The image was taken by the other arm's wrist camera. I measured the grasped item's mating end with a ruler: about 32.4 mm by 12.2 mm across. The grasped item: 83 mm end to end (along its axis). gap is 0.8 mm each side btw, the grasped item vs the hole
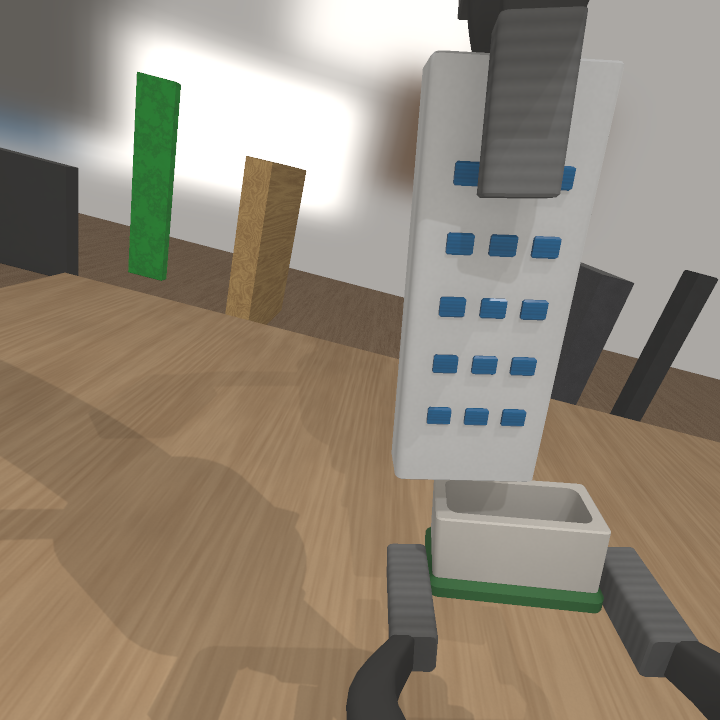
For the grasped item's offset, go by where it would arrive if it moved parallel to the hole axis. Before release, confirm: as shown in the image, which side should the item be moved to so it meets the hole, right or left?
Right
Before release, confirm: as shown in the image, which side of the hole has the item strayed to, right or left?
Left
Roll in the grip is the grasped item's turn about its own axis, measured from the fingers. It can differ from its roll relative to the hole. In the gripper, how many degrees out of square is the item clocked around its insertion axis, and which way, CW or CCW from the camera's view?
9° CCW
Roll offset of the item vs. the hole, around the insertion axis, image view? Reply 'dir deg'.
ccw 9
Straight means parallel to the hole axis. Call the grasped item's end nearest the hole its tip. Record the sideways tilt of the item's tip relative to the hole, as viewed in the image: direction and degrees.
Left, 3°
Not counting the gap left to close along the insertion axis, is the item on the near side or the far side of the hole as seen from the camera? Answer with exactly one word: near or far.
near
